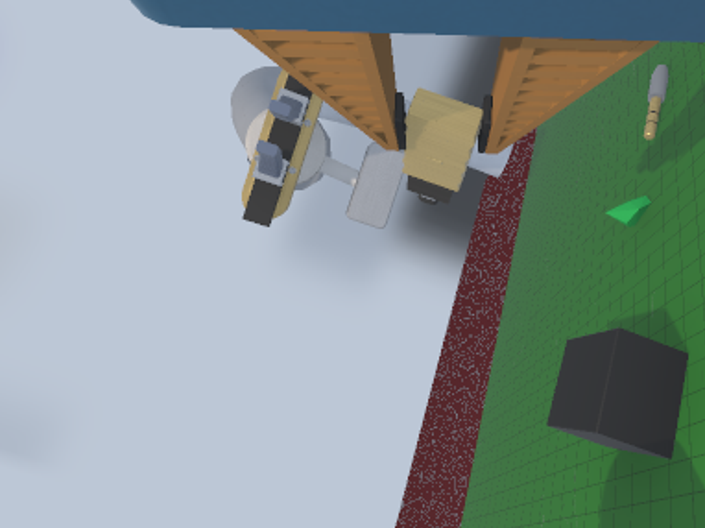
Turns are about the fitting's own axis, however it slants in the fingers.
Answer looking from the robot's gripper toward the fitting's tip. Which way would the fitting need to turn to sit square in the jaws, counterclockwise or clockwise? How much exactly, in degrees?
17° counterclockwise
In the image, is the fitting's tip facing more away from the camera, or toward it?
Away
